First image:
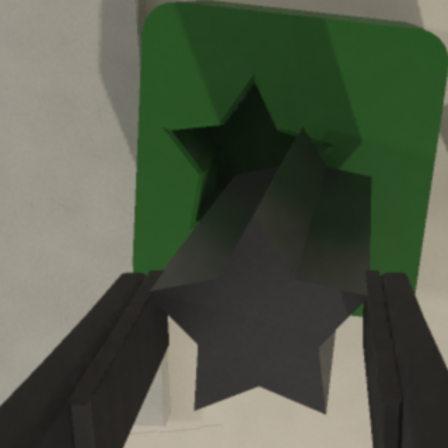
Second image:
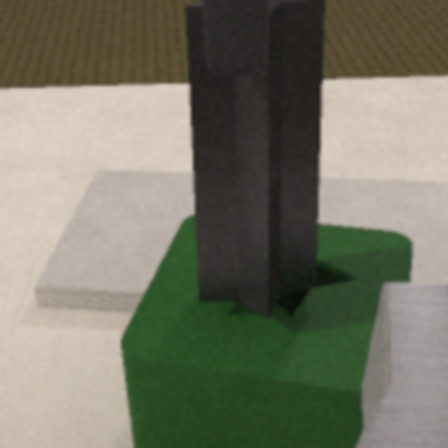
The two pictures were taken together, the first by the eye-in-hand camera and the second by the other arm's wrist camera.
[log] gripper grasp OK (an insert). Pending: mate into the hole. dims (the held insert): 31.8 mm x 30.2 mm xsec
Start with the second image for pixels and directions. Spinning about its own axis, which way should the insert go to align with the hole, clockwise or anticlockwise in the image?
It should go clockwise.
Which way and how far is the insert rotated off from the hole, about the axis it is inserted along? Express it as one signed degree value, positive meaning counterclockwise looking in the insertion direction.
+6°
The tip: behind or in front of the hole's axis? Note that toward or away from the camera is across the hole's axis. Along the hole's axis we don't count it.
in front
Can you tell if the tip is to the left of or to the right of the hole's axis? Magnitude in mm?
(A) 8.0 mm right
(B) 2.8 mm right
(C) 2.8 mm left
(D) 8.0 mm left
D
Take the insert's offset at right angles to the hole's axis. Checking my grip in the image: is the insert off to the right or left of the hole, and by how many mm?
Left, 8.0 mm
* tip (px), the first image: (303, 197)
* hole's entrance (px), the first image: (247, 164)
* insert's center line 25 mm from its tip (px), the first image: (293, 226)
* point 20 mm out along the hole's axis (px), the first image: (237, 183)
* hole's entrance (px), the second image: (283, 270)
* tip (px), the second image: (254, 283)
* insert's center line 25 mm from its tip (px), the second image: (253, 202)
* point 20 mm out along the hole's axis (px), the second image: (283, 210)
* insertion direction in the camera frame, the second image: [0.04, 0.86, 0.50]
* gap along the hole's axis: 4.9 mm
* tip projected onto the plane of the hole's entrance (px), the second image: (254, 297)
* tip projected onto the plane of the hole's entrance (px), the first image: (304, 192)
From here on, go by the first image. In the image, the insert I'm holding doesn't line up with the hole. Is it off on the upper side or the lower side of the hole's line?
lower
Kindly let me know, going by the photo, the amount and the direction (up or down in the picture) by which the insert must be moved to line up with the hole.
Up, 6.8 mm
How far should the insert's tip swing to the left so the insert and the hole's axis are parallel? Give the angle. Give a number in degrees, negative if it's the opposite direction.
3
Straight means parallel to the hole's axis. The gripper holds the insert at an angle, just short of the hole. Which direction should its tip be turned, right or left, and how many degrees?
Left, 3 degrees
